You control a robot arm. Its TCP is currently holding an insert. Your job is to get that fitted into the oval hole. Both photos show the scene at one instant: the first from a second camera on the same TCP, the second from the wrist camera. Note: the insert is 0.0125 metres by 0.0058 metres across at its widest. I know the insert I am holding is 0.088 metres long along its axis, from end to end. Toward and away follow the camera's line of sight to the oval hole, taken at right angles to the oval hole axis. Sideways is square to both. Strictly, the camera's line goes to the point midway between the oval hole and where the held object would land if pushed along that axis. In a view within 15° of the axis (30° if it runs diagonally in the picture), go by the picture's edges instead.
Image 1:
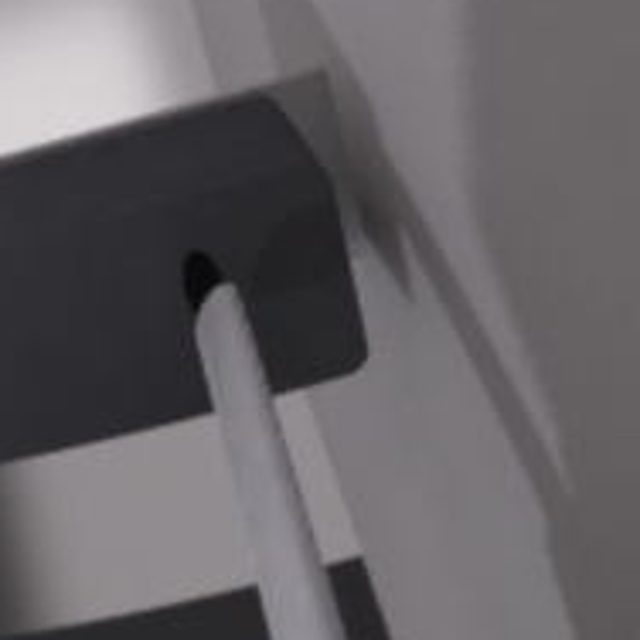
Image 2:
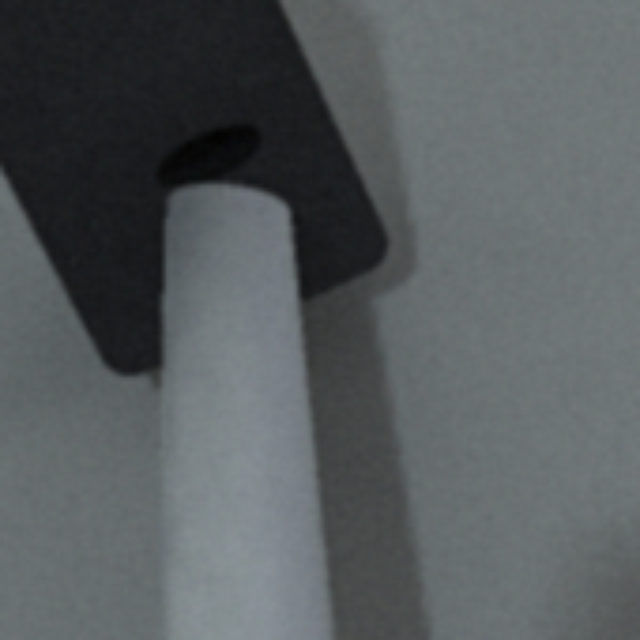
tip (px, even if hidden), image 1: (217, 313)
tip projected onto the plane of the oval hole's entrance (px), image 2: (205, 166)
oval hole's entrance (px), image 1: (204, 288)
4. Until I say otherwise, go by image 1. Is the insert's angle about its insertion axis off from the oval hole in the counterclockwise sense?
No.
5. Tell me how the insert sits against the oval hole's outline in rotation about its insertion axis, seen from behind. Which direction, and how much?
Clockwise, 24.6 degrees
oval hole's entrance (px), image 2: (208, 156)
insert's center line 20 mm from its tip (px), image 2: (232, 337)
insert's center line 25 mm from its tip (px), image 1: (254, 446)
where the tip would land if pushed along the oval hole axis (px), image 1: (211, 291)
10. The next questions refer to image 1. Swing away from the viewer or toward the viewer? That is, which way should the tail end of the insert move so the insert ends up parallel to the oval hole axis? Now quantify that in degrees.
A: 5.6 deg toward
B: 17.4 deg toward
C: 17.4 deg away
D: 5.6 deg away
B
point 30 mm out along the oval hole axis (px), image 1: (227, 387)
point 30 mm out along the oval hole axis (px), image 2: (306, 317)
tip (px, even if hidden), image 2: (227, 202)
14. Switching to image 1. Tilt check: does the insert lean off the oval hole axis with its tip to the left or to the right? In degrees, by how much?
1.5 deg left
